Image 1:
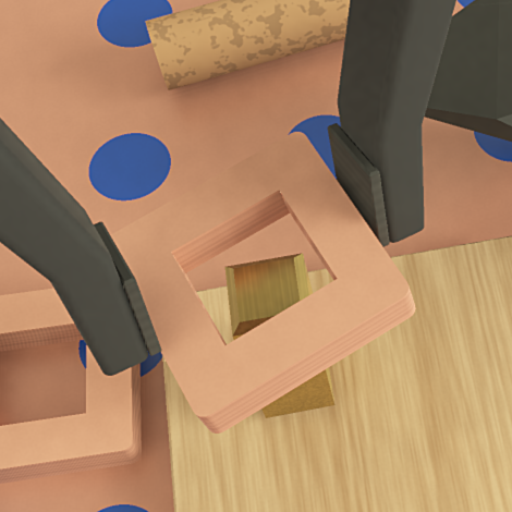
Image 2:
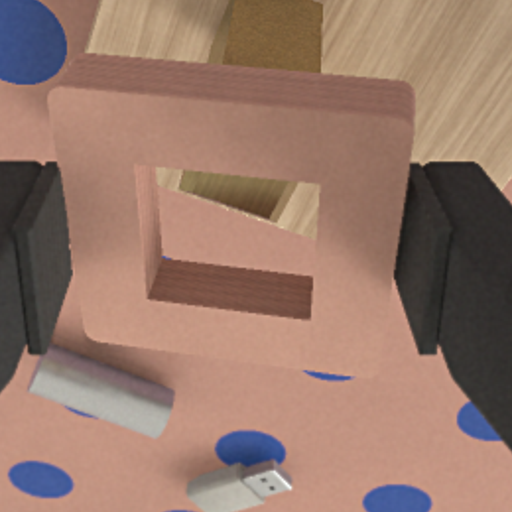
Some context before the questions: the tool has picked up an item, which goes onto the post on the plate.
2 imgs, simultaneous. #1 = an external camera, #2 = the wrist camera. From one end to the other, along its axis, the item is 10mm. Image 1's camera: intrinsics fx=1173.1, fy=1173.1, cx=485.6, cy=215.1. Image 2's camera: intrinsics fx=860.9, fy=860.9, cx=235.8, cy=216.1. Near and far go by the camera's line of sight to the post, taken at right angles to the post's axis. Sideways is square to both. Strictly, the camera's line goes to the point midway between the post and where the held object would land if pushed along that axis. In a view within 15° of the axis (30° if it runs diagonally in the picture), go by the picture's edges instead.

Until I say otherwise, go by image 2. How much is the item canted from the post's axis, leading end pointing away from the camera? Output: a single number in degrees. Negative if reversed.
1
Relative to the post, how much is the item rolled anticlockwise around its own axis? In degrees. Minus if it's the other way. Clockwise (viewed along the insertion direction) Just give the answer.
21
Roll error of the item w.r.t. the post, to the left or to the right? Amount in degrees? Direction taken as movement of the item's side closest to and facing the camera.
Left, 21°
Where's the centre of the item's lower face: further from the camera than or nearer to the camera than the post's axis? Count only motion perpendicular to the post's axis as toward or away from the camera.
Further
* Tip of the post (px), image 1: (267, 289)
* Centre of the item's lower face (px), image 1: (265, 286)
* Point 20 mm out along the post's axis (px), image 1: (252, 243)
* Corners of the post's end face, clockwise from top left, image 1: (233, 268), (293, 257), (301, 311), (239, 322)
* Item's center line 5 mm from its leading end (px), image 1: (259, 275)
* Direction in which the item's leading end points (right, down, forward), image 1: [0.08, 0.49, 0.87]
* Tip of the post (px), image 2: (245, 176)
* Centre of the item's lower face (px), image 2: (239, 205)
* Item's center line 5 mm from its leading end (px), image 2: (232, 225)
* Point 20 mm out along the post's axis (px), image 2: (233, 264)
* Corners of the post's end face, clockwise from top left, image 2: (220, 129), (301, 158), (269, 218), (192, 192)
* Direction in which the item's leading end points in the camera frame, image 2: [0.18, -0.61, 0.77]
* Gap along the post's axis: 0.0050 m
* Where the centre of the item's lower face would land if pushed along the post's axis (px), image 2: (241, 185)
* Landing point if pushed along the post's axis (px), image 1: (268, 297)
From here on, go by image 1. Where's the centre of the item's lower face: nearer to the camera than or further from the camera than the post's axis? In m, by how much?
Nearer, 0.0019 m
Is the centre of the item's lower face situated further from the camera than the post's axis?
No
